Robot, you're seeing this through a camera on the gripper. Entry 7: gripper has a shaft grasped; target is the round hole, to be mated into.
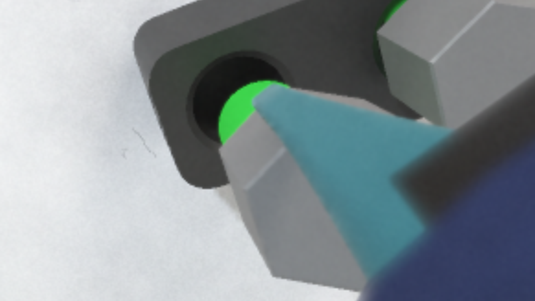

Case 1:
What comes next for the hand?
Tilt the shaft's tail end 3.9° to the right and 7.1° toward the bottom of the picture, pivoting on its leading end. Shift the shaft 2.0 mm to the left. Then guide it straight in.
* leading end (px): (264, 124)
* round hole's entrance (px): (241, 104)
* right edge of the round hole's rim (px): (289, 105)
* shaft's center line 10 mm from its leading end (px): (273, 134)
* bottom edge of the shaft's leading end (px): (259, 167)
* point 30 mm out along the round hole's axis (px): (277, 151)
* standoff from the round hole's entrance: 12.1 mm
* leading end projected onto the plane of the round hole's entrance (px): (250, 107)
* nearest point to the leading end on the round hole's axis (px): (254, 121)
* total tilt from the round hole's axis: 8.2°
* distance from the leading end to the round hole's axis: 2.1 mm
